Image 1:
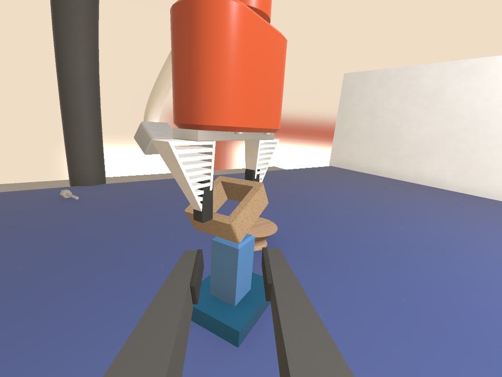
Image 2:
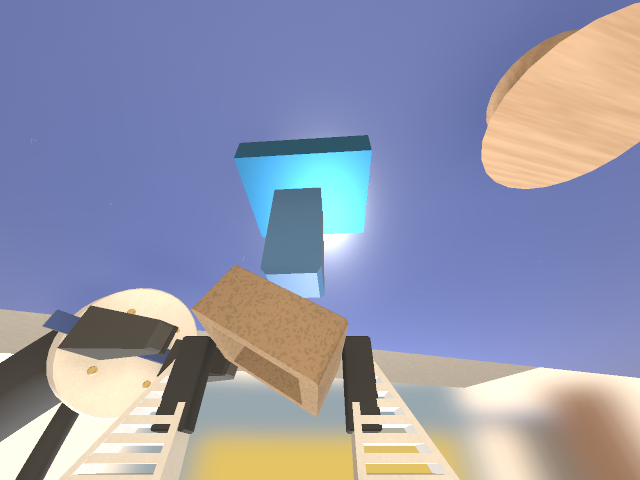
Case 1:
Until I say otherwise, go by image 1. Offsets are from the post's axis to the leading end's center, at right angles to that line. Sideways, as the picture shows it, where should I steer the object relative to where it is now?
Further right

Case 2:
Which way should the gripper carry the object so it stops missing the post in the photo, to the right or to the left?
It should carry it to the right.

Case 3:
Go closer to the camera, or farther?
Closer.

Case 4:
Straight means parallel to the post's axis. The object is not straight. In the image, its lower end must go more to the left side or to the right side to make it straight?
left

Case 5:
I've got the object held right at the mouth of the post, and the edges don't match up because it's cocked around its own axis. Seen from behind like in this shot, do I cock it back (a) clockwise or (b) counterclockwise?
b

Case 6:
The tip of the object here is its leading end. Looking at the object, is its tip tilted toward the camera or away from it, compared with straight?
away

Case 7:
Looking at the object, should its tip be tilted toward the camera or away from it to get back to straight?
toward
